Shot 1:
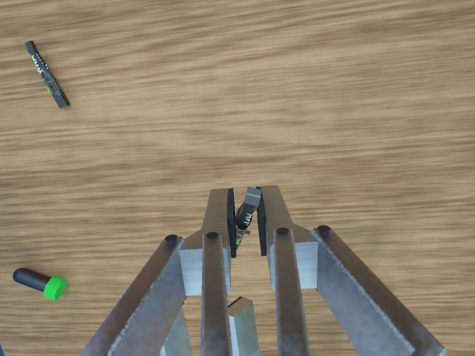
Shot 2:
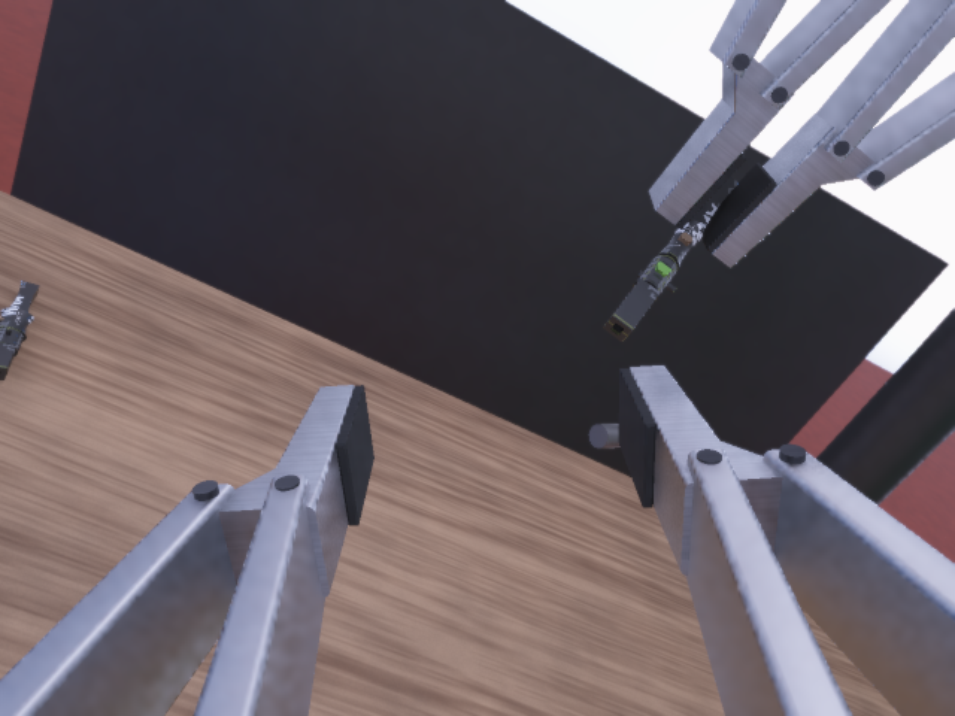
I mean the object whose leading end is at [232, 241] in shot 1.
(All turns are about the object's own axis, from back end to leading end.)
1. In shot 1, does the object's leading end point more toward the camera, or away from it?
away
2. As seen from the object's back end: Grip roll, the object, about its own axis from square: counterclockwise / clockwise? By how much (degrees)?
15° clockwise
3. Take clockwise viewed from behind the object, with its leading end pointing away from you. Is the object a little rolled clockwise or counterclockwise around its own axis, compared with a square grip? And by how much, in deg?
15° clockwise
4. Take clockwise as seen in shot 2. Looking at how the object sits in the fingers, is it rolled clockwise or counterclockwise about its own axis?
counterclockwise
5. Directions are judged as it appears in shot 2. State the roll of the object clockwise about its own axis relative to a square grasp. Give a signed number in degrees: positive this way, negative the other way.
-15
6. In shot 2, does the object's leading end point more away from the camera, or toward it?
toward
